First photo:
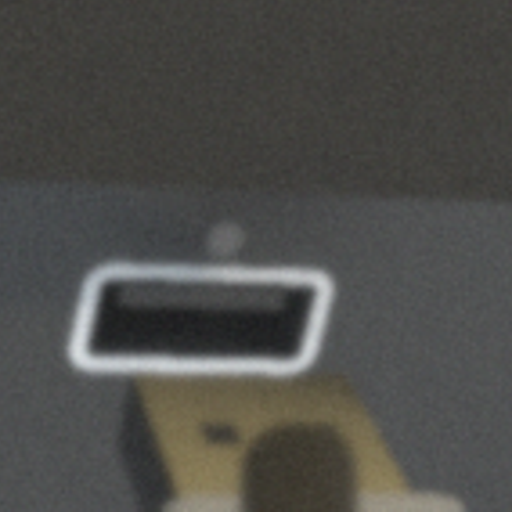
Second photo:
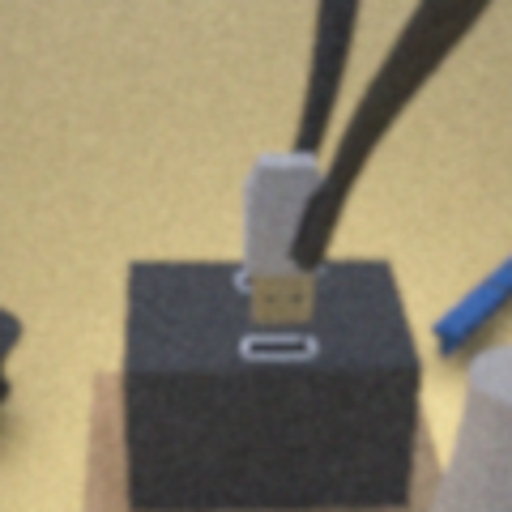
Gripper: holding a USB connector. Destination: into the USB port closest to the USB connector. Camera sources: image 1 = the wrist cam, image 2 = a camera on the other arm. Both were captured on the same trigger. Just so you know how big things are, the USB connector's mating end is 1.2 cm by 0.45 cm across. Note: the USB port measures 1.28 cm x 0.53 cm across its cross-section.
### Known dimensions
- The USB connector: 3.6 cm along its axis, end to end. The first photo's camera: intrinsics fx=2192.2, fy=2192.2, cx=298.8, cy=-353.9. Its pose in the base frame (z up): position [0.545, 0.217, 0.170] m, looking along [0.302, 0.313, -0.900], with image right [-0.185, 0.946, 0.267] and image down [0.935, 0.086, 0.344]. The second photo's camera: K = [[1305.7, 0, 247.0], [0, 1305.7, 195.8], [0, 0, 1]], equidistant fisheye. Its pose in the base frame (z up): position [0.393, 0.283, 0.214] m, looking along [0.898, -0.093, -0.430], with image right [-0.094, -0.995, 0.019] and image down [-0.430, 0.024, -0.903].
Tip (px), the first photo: (232, 407)
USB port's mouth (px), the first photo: (202, 319)
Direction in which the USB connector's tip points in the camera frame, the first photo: [-0.29, -0.27, 0.92]
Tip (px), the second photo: (281, 315)
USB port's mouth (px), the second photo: (278, 347)
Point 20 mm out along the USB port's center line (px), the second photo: (282, 261)
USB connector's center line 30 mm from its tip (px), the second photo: (285, 186)
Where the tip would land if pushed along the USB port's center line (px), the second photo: (279, 347)
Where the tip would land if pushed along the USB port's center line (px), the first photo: (199, 317)
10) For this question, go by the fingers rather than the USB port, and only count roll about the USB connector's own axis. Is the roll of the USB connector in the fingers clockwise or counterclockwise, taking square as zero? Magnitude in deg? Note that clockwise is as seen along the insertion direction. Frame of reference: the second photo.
Clockwise, 12.0°
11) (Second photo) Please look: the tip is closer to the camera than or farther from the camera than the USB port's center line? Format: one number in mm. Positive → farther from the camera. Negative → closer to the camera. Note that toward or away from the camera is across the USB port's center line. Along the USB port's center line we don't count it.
0
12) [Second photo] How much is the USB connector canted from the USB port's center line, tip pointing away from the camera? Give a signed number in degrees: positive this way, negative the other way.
4.8
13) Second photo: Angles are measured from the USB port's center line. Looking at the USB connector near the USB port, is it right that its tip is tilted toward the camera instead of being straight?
No
